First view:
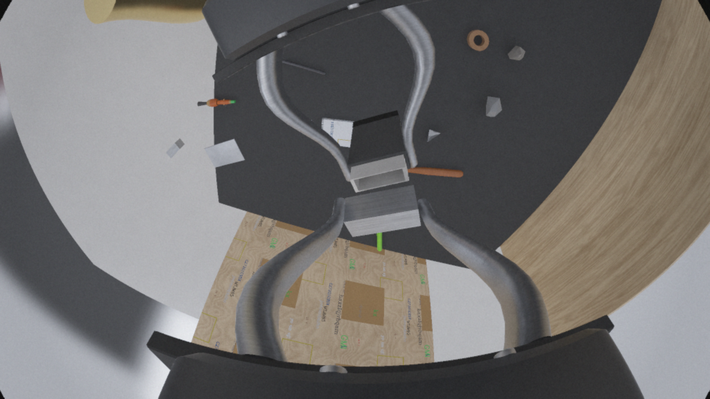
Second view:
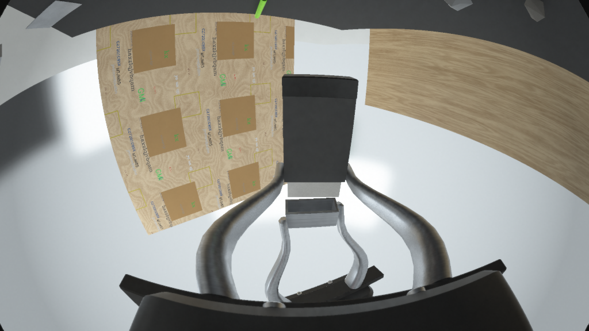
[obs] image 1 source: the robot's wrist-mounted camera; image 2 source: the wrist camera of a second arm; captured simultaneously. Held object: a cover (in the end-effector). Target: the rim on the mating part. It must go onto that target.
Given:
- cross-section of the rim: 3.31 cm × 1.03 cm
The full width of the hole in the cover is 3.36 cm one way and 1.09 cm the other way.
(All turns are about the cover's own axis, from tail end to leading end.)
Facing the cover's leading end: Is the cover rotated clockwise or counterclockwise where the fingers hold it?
Clockwise
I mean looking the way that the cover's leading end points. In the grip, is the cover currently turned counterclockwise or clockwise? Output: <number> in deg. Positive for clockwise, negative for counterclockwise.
-17.1
